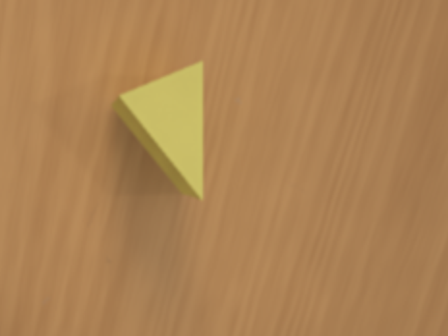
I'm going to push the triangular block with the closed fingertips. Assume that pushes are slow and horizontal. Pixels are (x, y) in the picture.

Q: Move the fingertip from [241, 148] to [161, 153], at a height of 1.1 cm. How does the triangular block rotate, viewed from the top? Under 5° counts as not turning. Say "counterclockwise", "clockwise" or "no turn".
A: clockwise
